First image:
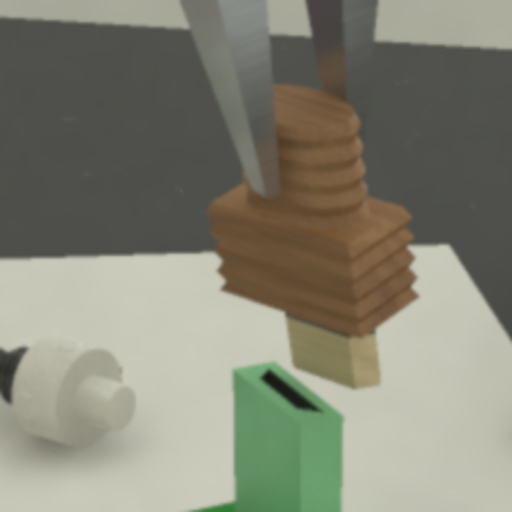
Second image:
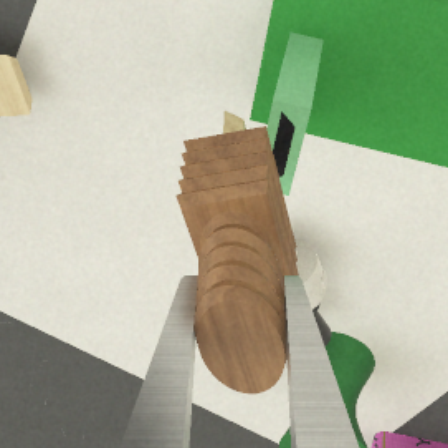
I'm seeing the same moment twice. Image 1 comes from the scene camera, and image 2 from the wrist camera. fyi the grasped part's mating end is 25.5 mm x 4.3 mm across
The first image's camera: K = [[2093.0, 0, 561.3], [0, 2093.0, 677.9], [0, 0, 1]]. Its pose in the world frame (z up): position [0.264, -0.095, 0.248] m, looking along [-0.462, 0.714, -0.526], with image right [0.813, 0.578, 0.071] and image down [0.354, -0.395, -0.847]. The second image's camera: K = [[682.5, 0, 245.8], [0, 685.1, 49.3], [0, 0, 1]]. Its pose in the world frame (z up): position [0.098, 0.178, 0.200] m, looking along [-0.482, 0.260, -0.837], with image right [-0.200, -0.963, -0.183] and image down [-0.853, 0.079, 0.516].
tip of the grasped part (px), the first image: [330, 374]
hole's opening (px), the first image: [287, 391]
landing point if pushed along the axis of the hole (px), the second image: [244, 140]
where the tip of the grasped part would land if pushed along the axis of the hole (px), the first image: [330, 384]
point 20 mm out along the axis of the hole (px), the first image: [287, 305]

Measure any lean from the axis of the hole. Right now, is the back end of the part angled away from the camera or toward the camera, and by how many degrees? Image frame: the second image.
Toward the camera, 4 degrees

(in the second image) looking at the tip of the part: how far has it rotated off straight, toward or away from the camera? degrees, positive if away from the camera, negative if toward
+4°
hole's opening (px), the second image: [281, 150]

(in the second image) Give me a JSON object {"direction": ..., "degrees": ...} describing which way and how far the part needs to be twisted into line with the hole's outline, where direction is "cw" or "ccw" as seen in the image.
{"direction": "cw", "degrees": 21}

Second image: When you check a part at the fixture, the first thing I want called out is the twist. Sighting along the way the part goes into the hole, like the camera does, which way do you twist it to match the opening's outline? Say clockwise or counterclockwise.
clockwise
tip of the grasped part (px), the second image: [242, 145]
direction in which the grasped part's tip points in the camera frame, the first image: [0.04, 0.76, 0.65]
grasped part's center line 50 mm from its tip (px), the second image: [241, 295]
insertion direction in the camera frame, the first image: [-0.07, 0.85, 0.53]
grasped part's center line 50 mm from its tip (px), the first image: [301, 164]

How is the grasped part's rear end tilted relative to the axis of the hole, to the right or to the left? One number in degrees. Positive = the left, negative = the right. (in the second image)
-10

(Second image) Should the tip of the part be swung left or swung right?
It should be swung right.
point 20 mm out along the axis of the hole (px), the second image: [269, 201]
